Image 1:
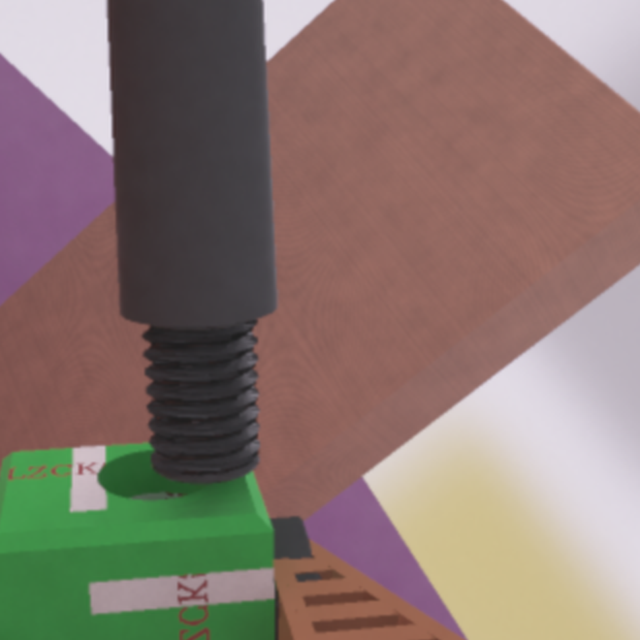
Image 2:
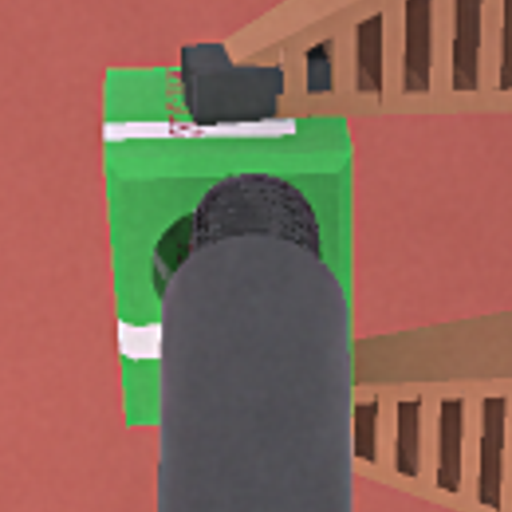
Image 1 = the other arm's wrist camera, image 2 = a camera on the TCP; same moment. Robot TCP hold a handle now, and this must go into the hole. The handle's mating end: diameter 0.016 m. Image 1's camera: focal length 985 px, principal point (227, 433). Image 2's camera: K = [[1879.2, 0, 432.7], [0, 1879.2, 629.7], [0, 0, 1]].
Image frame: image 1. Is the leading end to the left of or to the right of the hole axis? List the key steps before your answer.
Leading end at (205, 464), hole at (156, 473)
Gap along the axis ≈ 2.9 mm
Pushed straight in, it lands at (206, 482)
Its miss has a component of 49.3 px to the right
Scale that way ≈ 6.9 px/mm
Offset = 49.3 / 6.9 = 7.1 mm
Answer: Right
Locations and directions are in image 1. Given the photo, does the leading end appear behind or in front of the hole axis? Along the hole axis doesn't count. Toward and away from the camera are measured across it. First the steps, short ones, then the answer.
Image 1: leading end at (205, 464), hole at (156, 473)
Image 2: leading end at (254, 229), hole at (220, 270)
Let g be the gap along the axis, d the offset away from image 1's camera, and s the offset to the right in image 1
s ≈ 7.1 mm
In image 1 it looks 0.9 mm out along the axis: 0.91 g + 0.42 d - 0.01 s = 0.9
In image 2 it looks 4.6 mm across the axis (right is positive): -1.0 d + 0.1 s = 4.6
Solving: g = 2.9 mm, d = -3.9 mm
Answer: In front
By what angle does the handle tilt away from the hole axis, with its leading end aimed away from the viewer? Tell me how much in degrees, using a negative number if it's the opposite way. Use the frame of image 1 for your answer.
-3
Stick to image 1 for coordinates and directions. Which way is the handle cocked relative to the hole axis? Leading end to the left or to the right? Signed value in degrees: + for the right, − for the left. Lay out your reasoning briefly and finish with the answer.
Leading end at (205, 464)
50 mm back along its center line: (189, 92)
If it were straight, that would be at (193, 93)
The difference has a component of 4.2 px to the left
At about 8.08 px/mm, that's 4.2 / 8.08 = 0.5 mm
Its rear end leans asin(0.5 / 50) = 1° that way, so its leading end points to the right
Answer: 1
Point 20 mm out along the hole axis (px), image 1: (149, 343)
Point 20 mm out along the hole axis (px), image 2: (227, 349)
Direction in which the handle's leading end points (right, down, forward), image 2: [-0.08, -0.62, 0.78]
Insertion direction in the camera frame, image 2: [-0.13, -0.61, 0.78]
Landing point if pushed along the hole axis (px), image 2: (253, 219)
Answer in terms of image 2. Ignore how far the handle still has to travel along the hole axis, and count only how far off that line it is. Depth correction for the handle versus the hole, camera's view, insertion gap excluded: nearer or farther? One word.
farther
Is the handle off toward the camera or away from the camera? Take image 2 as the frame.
toward the camera
